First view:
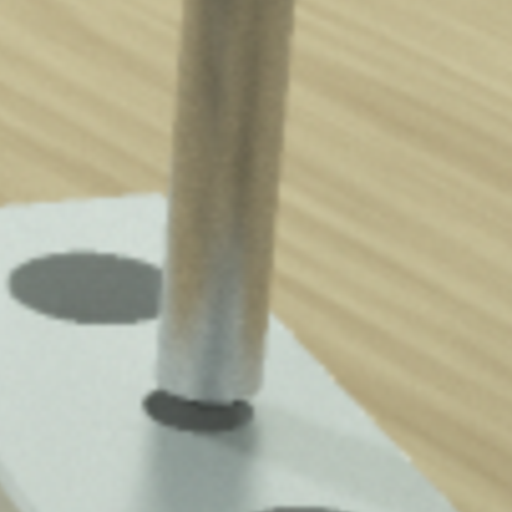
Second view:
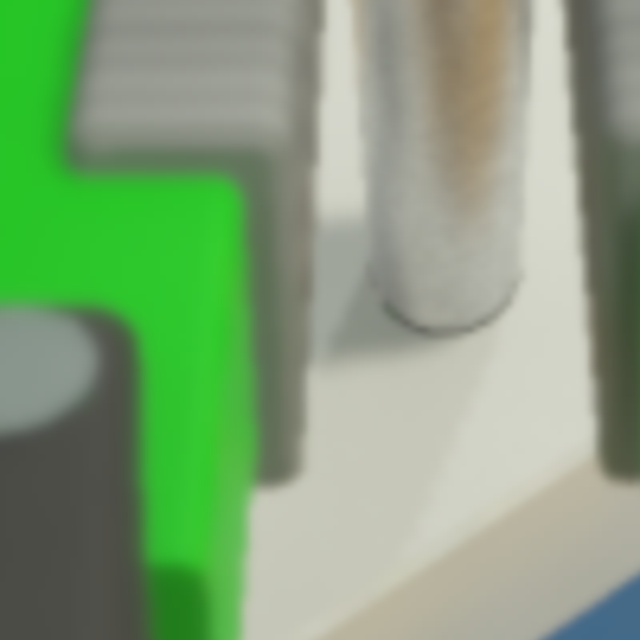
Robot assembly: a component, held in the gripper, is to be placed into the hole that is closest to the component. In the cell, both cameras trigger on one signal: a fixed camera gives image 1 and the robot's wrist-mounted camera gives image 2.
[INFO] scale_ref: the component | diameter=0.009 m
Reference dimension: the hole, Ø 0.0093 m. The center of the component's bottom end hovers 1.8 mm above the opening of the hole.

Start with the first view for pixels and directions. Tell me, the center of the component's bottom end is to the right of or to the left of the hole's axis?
right
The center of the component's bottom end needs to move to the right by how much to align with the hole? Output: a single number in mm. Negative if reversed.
-0.7
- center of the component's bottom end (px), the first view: (207, 389)
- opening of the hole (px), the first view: (197, 407)
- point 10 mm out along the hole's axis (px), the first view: (206, 299)
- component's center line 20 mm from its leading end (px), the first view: (225, 168)
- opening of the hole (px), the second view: (445, 261)
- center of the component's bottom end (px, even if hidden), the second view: (445, 262)
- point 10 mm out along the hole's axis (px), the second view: (444, 199)
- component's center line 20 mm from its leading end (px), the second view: (443, 128)
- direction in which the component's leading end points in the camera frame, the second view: [0.02, 0.53, 0.85]
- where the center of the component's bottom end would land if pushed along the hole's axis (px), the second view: (445, 273)
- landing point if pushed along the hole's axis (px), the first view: (206, 409)
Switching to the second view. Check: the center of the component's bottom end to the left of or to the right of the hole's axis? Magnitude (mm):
0.0 mm
